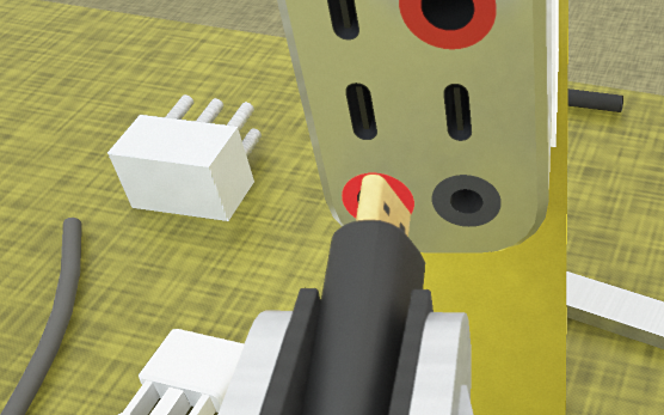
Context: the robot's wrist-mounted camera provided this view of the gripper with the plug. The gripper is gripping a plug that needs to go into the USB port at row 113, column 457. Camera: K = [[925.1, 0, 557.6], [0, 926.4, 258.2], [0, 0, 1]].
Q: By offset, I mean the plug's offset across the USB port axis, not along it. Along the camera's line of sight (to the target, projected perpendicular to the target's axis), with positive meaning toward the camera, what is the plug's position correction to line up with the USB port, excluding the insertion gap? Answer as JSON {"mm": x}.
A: {"mm": -2.8}
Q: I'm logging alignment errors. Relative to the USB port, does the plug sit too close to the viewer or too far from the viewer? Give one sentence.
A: It sits too close to the viewer.
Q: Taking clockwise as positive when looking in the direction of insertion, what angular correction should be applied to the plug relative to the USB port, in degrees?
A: 18°
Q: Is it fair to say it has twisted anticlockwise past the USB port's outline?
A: Yes
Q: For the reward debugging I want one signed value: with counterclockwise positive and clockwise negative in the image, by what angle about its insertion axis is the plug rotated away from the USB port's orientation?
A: 18°
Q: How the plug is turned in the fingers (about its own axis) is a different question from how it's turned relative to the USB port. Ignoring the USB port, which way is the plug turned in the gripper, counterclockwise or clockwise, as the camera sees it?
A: It's turned counterclockwise in the gripper.
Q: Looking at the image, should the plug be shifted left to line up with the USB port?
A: No
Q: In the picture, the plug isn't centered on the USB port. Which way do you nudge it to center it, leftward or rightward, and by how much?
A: Rightward, 6.3 mm
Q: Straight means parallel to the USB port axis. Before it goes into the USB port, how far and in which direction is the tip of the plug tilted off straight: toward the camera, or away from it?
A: 9° toward the camera
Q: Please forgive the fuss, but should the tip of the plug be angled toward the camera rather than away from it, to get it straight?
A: No
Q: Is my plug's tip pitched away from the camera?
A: No.
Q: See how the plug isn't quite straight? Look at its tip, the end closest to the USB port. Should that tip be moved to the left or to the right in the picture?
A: Right
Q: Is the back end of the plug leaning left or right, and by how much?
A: Right, 3°
